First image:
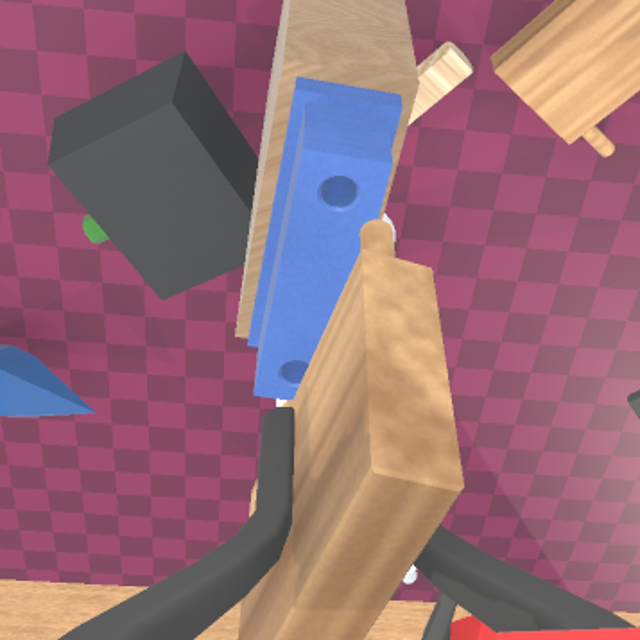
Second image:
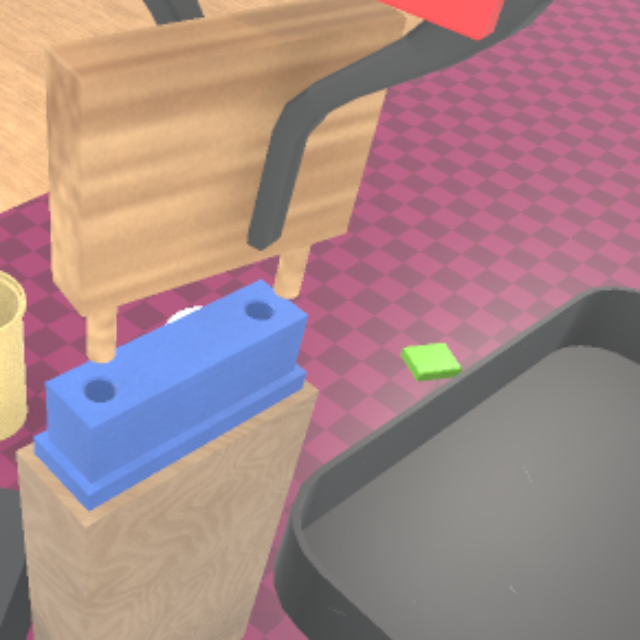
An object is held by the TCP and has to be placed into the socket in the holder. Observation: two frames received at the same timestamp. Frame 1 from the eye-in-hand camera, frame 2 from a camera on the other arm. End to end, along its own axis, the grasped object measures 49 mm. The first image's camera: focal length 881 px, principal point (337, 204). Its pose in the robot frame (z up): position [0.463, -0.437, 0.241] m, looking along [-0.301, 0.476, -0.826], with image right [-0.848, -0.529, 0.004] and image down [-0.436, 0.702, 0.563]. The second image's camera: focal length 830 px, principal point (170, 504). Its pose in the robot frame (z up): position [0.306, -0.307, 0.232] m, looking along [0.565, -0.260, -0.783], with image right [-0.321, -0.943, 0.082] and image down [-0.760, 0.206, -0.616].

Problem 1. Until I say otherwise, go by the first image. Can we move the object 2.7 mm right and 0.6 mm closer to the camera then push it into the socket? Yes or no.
No. That move goes the wrong way. Twist the object 8° counterclockwise, as seen from its rear end. Move the object 2.7 mm left and 0.6 mm closer to the camera. Then guide it straight in.
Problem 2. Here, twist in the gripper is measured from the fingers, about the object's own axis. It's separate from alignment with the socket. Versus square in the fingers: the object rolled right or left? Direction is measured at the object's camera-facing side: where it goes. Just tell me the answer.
right
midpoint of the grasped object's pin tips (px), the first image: (332, 325)
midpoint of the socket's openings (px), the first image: (316, 290)
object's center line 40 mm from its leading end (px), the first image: (332, 547)
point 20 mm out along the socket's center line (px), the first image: (314, 378)
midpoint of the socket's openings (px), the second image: (184, 346)
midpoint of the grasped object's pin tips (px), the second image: (197, 322)
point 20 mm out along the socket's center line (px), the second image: (195, 256)
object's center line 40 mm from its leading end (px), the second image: (228, 99)
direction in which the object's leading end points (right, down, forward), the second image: [-0.08, 0.62, 0.78]
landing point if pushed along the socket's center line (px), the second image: (193, 355)
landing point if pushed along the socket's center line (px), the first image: (332, 293)
